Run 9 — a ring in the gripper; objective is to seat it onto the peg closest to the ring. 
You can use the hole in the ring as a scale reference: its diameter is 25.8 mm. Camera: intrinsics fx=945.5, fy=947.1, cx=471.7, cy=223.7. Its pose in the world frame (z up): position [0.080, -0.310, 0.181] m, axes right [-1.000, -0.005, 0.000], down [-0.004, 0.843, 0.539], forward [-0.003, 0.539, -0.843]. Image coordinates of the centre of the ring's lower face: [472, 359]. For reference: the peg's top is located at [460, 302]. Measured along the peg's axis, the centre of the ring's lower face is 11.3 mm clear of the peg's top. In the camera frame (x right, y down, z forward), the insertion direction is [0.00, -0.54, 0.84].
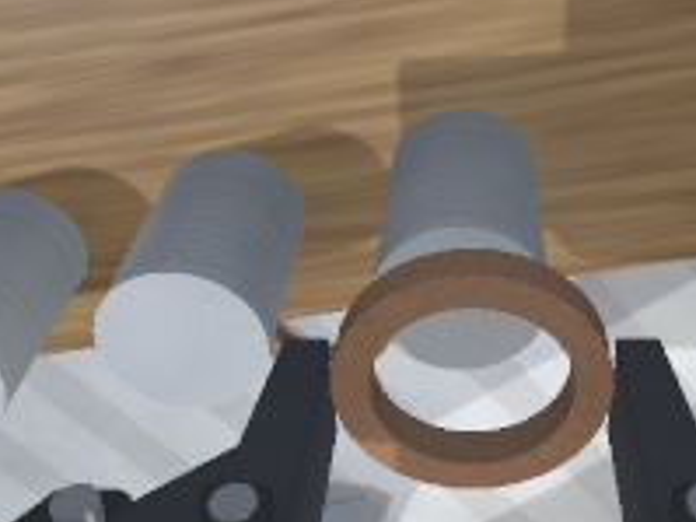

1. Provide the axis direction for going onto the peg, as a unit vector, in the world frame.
[0.00, 0.00, -1.00]
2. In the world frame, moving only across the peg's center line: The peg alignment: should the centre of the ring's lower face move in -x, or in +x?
+x
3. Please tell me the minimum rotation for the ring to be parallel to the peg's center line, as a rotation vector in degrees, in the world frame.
[0, 0, 0]
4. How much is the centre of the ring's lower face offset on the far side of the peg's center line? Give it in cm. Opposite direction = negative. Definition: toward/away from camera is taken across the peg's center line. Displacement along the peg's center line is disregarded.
0.07
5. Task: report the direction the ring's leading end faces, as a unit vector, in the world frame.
[0.00, 0.00, -1.00]
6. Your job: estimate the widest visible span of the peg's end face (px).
178 px
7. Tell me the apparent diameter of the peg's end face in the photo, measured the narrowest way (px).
142 px
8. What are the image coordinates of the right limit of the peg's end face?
[549, 302]
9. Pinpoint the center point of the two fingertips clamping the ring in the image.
[472, 386]
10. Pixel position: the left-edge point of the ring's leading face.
[336, 358]
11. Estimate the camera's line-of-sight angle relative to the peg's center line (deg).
37°
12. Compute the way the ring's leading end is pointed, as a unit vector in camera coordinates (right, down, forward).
[0.00, -0.54, 0.84]
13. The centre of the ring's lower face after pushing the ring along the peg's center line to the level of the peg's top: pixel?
[472, 306]
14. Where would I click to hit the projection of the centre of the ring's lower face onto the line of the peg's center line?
[459, 355]
